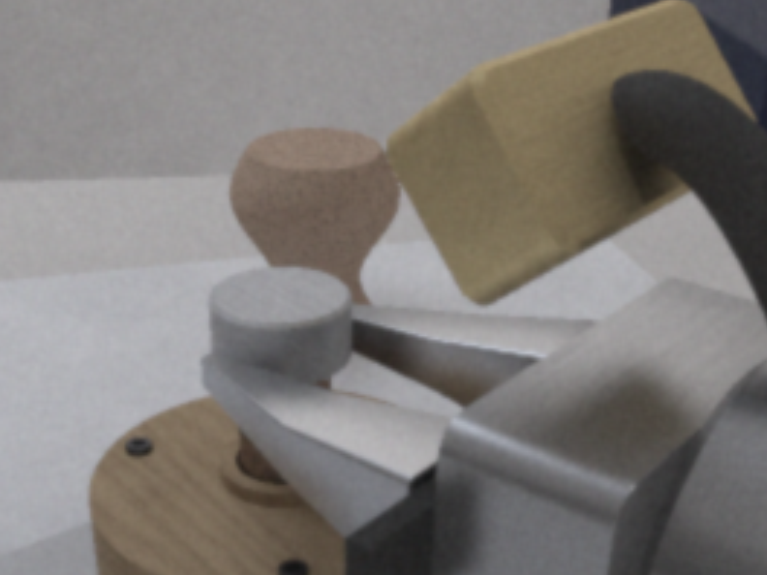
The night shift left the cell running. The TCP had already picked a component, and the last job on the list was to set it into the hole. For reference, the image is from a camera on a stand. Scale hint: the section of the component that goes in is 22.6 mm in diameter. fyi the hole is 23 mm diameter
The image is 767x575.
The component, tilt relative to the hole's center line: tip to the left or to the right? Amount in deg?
0°
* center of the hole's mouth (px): [283, 458]
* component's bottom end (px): [284, 458]
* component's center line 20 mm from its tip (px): [282, 383]
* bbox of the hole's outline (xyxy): [235, 433, 331, 484]
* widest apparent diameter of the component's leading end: 85 px
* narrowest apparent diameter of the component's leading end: 44 px
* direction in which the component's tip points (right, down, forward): [-0.01, 0.84, 0.55]

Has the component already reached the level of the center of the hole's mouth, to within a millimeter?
yes
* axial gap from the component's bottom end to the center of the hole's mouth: 0.2 mm
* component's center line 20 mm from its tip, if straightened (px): [282, 383]
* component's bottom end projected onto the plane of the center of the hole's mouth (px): [284, 458]
